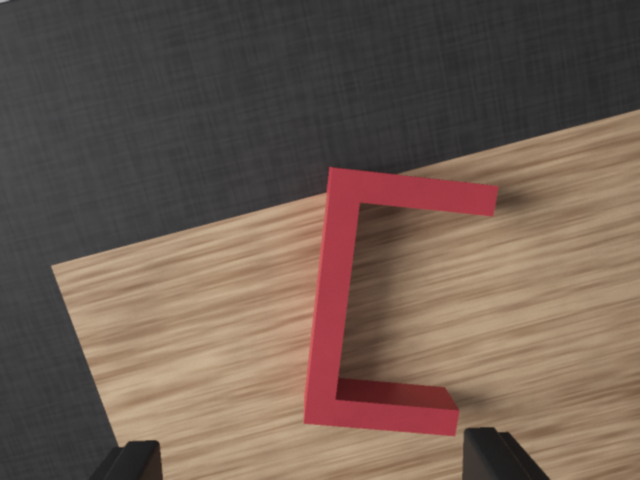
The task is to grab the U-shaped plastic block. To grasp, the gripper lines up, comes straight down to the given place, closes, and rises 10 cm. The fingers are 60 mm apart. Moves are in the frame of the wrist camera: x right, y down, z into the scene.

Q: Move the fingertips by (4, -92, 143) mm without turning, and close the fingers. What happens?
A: The fingers miss it, and close on air.
